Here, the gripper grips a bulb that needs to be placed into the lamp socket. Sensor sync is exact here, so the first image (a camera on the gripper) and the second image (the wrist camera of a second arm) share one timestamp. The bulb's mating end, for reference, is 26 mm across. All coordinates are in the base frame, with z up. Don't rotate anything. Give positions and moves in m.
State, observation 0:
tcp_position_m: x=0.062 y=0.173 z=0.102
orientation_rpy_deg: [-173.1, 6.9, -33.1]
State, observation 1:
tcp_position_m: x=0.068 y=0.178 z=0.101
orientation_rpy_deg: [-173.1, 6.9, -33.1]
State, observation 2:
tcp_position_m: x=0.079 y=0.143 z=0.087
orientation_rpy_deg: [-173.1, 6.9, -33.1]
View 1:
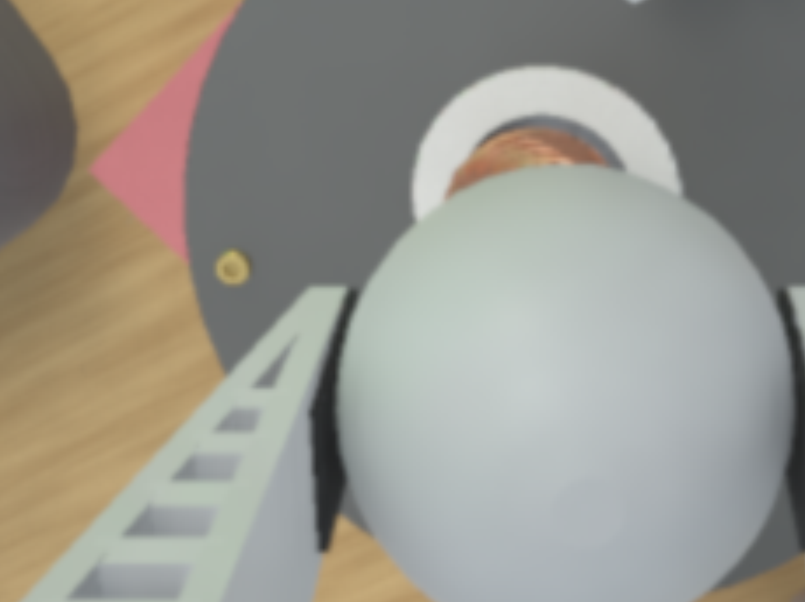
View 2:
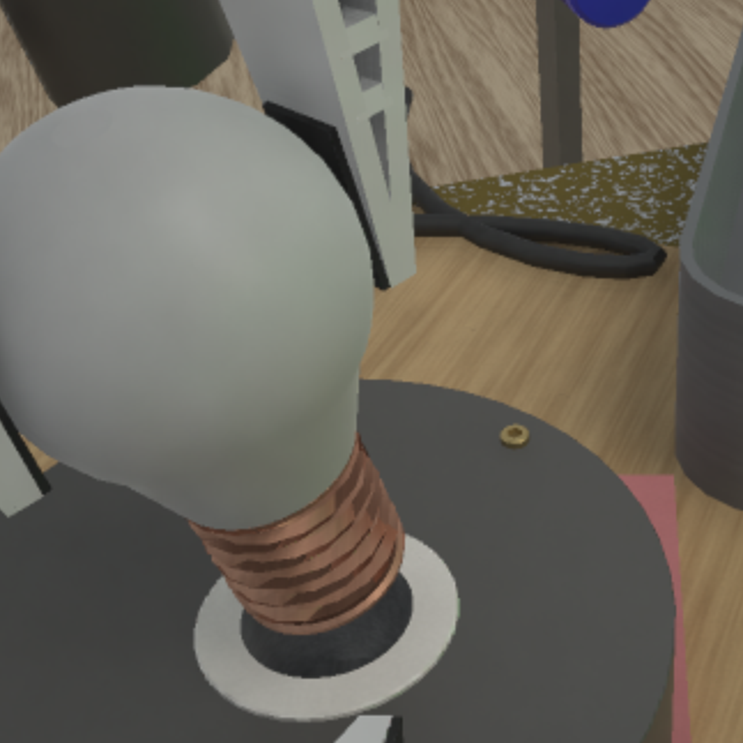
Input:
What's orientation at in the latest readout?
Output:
[-173.1, 6.9, -33.1]
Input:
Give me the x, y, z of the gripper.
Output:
x=0.079 y=0.143 z=0.087
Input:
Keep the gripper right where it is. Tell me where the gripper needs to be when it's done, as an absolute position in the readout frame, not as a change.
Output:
x=0.079 y=0.143 z=0.087
